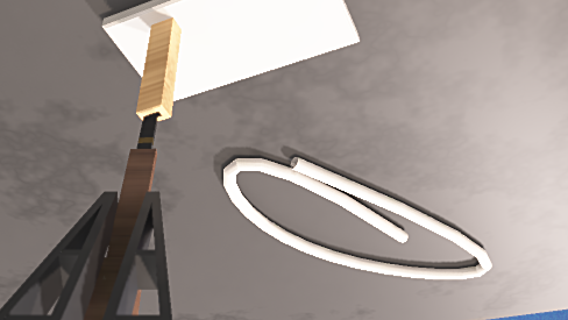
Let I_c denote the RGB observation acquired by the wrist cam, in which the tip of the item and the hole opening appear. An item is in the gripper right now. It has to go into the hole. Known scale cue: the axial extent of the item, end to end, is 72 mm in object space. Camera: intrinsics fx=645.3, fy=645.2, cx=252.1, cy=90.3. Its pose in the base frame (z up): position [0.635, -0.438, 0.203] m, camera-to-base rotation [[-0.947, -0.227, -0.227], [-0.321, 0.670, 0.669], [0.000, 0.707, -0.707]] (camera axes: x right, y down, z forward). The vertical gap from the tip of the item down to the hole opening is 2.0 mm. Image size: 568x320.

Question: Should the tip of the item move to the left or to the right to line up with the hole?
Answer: right

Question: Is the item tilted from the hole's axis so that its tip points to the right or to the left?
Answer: right

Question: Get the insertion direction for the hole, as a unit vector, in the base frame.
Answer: [0.00, 0.00, -1.00]

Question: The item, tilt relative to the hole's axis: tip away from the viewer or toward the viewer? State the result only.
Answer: away

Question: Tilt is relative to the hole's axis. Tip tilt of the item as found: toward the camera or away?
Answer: As found, the tip is tilted 3° away from the camera.
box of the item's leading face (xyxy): [143, 115, 158, 119]
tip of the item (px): (150, 117)

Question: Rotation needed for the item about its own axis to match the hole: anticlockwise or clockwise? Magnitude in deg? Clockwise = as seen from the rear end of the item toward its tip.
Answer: Hard to tell from this view: probably between 2 degrees anticlockwise and 31 degrees anticlockwise. I'd look again from closer, or from another side.

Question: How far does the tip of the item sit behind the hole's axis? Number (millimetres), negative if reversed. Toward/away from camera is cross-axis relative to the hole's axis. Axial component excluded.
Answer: -1

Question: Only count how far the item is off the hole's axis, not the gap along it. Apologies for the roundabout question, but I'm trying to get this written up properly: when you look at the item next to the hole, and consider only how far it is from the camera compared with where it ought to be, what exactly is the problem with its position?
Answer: It's too close to the camera

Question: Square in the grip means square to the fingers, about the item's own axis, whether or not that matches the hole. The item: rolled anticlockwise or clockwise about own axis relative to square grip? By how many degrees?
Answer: Can't tell exactly from this view: probably between 2 degrees clockwise and 27 degrees anticlockwise. I'd look again from closer, or from another side.
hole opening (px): (153, 115)

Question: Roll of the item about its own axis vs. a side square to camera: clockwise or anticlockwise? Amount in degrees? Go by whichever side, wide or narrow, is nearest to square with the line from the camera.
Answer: Hard to tell from this view: probably between 7 degrees clockwise and 23 degrees anticlockwise. A closer look or another angle would help.
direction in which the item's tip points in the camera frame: [0.02, -0.66, 0.75]
